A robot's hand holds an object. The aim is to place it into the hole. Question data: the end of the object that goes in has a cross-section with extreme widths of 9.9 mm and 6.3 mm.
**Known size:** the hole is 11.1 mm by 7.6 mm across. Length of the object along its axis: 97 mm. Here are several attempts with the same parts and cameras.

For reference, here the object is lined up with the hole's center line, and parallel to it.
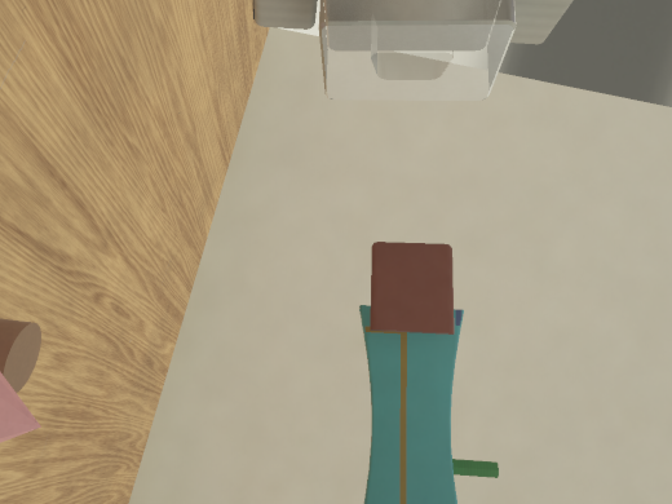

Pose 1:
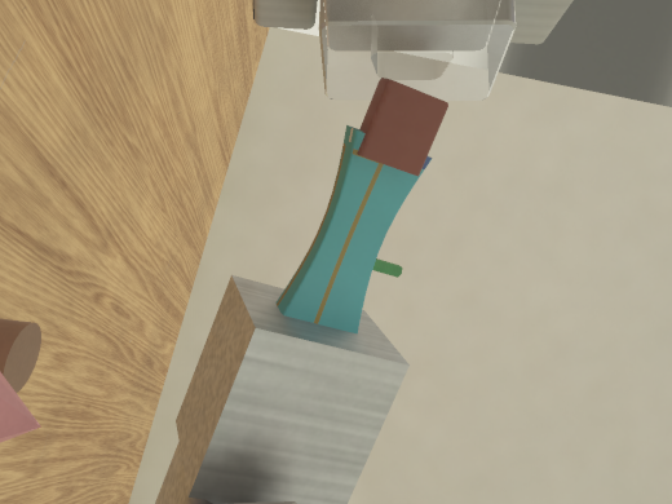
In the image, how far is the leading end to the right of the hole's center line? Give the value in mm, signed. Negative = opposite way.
0
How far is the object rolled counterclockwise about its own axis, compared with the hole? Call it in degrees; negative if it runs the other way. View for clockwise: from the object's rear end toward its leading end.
-28
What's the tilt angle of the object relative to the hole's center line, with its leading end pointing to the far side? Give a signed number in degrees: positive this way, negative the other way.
-26

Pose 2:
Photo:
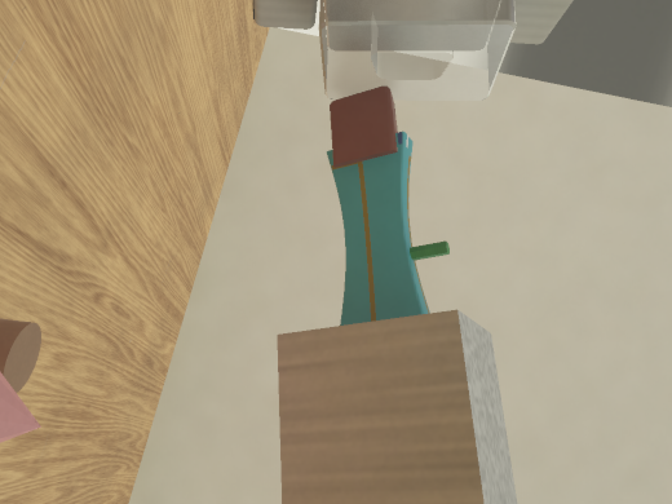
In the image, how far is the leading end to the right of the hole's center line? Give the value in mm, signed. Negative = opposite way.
-7
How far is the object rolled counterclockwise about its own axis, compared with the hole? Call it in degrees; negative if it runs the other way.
22
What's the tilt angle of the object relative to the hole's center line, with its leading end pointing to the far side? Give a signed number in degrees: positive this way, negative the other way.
3

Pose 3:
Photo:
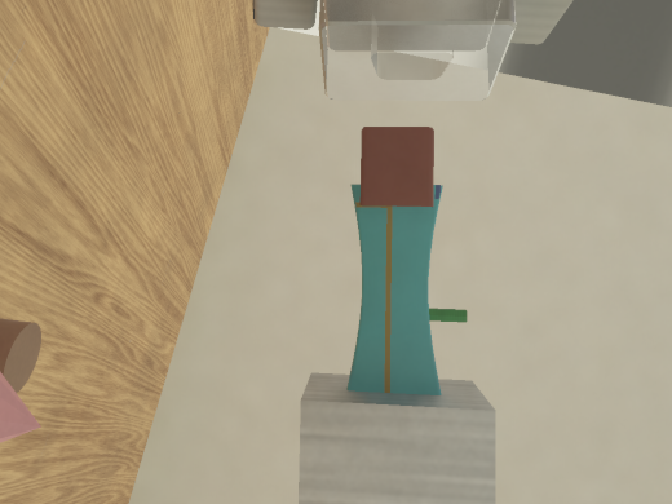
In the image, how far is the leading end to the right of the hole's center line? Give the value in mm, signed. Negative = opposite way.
-2
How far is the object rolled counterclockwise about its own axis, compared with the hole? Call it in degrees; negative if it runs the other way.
0
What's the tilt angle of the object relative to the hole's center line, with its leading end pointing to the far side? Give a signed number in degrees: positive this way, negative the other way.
-15

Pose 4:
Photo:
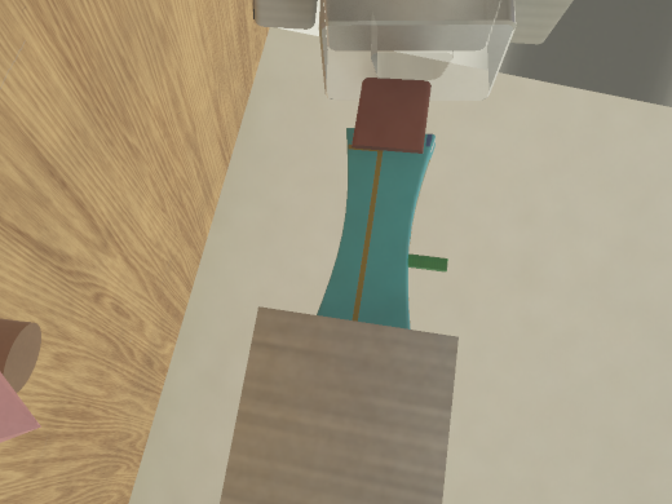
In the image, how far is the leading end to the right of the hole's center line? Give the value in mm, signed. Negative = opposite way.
-2
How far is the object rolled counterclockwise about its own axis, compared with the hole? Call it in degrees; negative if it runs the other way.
6

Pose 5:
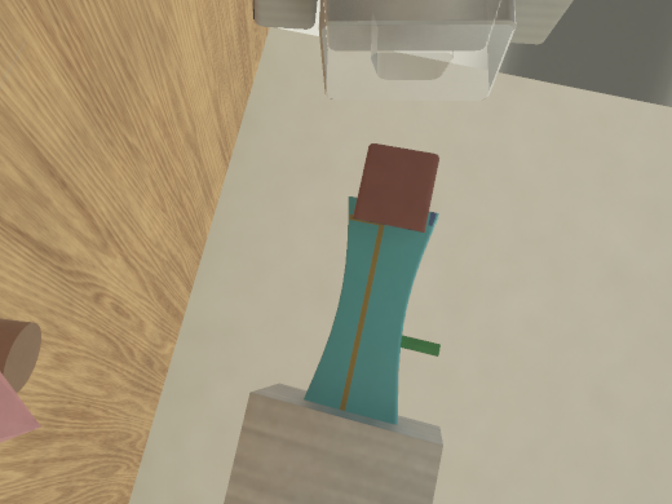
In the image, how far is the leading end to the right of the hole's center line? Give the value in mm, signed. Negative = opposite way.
-1
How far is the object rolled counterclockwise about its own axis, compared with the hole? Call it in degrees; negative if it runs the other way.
4
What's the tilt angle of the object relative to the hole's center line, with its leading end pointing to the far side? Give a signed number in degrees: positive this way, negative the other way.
-8

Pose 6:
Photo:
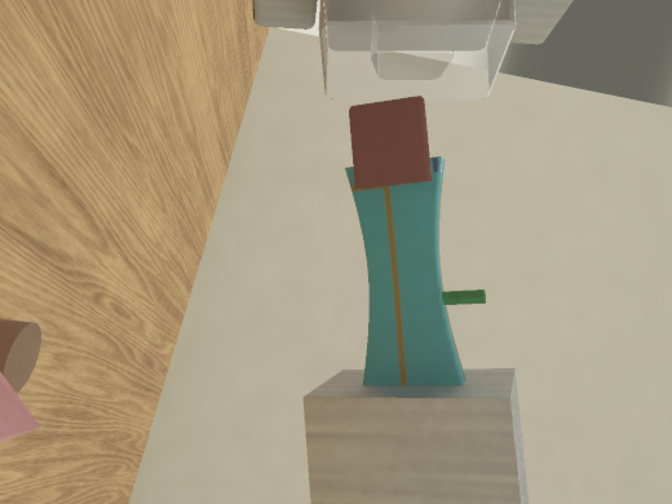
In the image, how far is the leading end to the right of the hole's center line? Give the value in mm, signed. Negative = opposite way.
-3
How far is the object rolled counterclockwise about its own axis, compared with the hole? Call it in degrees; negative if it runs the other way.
15
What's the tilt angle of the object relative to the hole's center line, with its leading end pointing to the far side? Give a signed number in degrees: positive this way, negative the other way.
-15

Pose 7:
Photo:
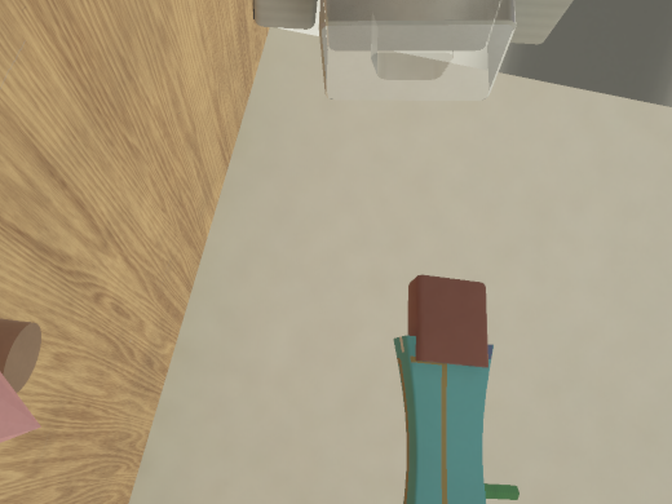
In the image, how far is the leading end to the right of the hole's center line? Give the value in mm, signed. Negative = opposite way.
4
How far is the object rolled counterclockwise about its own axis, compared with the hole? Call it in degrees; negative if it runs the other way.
-21
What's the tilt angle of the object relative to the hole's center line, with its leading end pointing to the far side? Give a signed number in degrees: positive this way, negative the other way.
0
